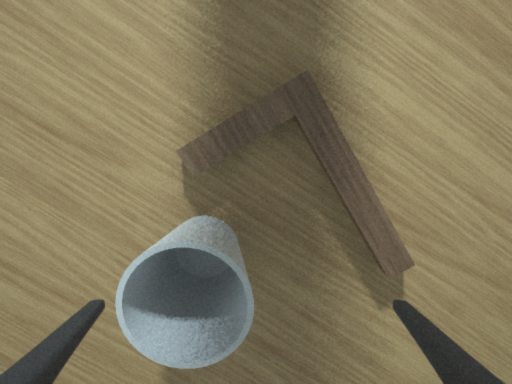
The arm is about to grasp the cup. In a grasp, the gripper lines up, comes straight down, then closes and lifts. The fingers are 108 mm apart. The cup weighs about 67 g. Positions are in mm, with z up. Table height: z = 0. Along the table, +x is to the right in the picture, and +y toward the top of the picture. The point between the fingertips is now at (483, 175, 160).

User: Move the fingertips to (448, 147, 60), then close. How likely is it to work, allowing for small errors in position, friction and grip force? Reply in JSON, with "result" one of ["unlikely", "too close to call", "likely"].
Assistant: {"result": "likely"}

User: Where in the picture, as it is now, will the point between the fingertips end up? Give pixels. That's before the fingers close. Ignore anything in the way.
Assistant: (195, 271)
